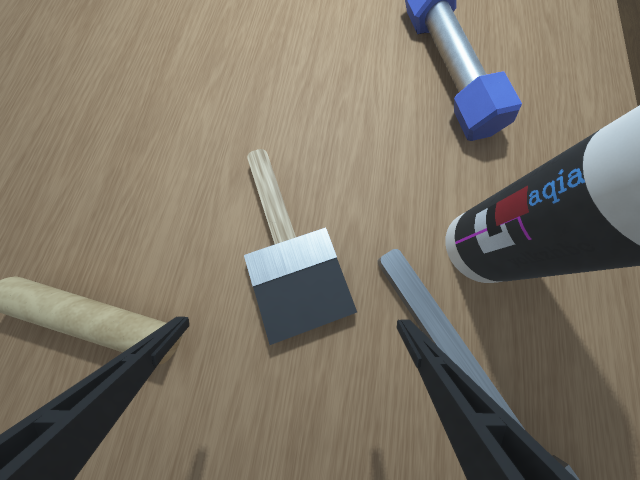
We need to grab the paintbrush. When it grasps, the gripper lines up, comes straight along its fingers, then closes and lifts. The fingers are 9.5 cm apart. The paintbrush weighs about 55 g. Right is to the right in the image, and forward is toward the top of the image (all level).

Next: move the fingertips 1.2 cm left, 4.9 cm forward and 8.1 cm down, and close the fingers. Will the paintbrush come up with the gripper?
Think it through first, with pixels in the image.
Open fingertips: [231, 252] and [346, 254]
Their height above the table: 0.6 cm
Way in: clear.
The fingers overlap it by 0.9 cm from their tips.
Width at the pads: 7.4 cm
Once gripped, the pads press on it about 10° from head-on.
Weight: about 55 g
Center of mass: [290, 254]
The pads can hold that.
Answer: Yes.
